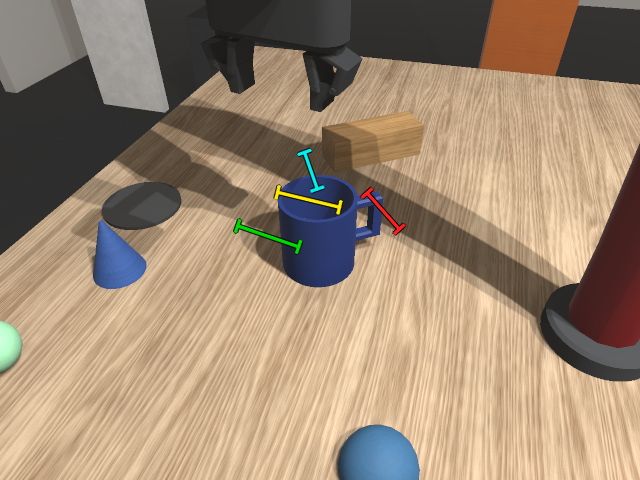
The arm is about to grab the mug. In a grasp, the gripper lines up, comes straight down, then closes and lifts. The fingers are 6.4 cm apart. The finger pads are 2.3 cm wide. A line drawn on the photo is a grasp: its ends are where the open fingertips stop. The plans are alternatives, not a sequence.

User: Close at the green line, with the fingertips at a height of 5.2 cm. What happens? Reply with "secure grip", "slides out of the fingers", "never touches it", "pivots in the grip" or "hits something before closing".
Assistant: hits something before closing

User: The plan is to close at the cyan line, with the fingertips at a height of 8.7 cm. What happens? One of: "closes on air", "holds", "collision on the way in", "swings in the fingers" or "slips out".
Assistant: closes on air

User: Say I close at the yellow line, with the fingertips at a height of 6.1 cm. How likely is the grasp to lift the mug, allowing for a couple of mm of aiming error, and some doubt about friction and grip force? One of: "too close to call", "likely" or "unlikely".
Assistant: unlikely
